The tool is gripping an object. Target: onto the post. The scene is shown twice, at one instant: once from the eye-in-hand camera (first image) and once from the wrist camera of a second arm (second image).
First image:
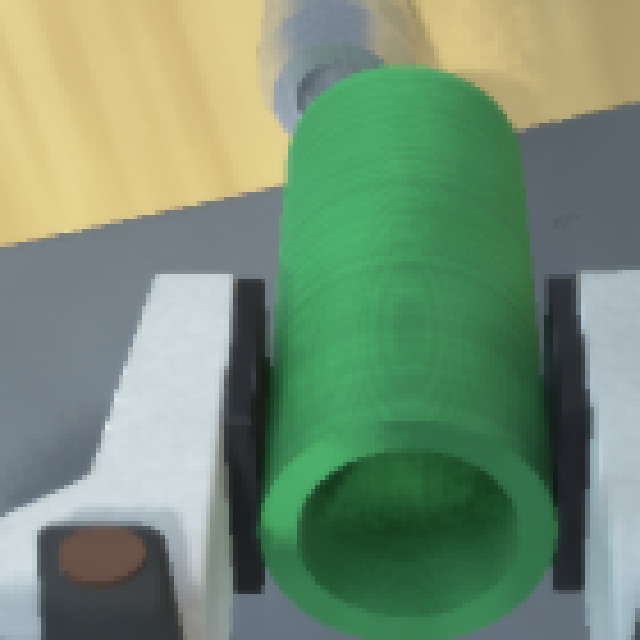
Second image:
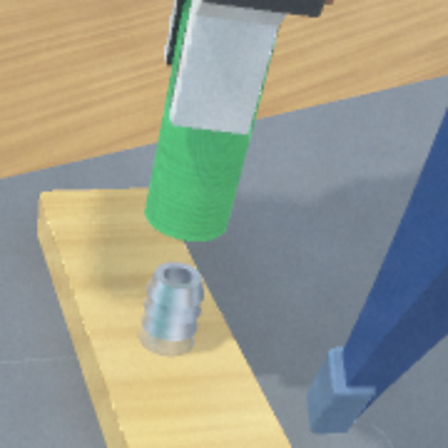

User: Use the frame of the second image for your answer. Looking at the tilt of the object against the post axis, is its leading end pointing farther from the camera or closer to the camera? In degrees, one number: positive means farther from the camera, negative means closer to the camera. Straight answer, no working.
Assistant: 1

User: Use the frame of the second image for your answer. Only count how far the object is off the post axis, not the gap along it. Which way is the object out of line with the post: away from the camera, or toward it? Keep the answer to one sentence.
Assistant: It is out of line away from the camera.

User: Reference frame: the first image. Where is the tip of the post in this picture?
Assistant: [336, 98]

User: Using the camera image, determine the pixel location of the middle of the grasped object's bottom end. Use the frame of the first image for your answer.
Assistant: [404, 166]

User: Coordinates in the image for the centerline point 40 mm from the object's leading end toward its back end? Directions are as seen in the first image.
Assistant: [407, 500]

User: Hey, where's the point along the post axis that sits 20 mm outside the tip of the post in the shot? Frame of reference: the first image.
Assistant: [335, 226]

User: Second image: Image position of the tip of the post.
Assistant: [178, 275]

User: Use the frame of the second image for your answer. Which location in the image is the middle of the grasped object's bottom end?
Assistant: [185, 218]

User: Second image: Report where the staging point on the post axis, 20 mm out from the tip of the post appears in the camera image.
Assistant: [193, 193]

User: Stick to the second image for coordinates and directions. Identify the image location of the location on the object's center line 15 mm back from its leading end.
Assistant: [200, 155]

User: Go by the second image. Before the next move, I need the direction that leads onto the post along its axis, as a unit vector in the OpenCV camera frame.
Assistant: [-0.09, 0.74, 0.67]

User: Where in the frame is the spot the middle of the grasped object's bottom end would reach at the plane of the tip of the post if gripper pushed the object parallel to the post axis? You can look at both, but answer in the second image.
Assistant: [177, 262]

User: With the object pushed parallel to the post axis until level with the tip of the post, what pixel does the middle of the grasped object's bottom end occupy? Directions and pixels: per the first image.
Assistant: [401, 99]

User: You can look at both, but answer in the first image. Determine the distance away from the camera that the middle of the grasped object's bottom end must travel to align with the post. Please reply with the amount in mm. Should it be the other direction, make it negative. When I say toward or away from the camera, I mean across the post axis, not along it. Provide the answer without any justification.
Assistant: -0.1
